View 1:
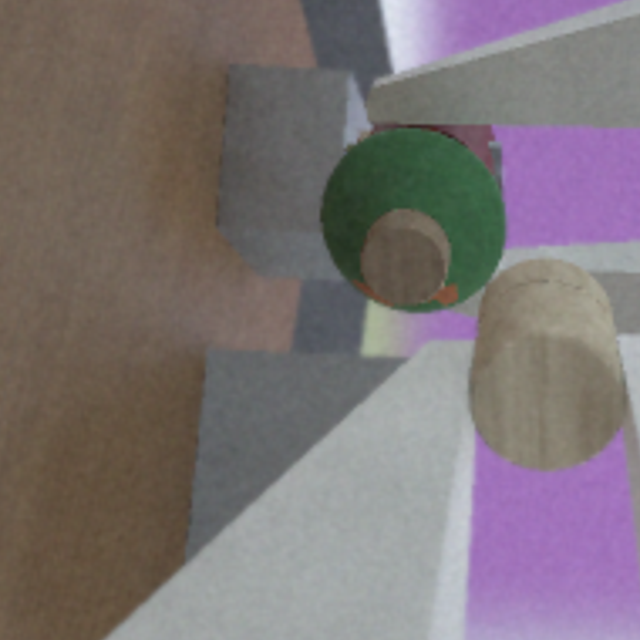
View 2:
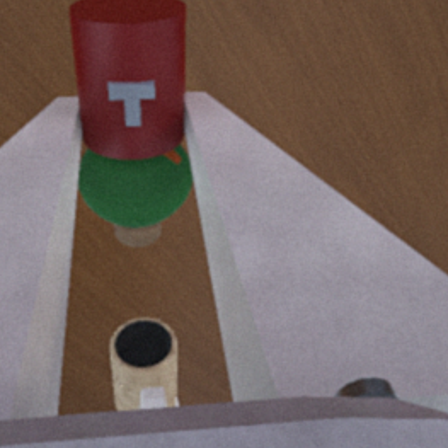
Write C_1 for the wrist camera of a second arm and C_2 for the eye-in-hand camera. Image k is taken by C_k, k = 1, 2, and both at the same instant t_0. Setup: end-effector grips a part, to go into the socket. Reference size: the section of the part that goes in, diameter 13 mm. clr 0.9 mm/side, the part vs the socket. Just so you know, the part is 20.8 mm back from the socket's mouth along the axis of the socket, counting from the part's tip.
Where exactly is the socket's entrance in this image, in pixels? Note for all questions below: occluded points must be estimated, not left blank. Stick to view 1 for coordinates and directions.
[545, 321]

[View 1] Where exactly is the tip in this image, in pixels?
[403, 266]

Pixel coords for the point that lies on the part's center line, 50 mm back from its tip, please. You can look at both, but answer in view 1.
[429, 169]

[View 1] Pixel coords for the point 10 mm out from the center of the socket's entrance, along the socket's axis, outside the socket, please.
[544, 291]

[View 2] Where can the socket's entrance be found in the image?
[143, 342]

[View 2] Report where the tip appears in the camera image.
[138, 232]

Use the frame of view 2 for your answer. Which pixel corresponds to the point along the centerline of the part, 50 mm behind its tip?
[130, 64]

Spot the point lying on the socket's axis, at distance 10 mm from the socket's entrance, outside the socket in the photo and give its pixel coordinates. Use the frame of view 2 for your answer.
[142, 316]

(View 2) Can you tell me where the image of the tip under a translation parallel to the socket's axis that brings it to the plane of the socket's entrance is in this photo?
[140, 285]

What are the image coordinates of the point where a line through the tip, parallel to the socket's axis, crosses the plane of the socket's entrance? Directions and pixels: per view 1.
[388, 324]
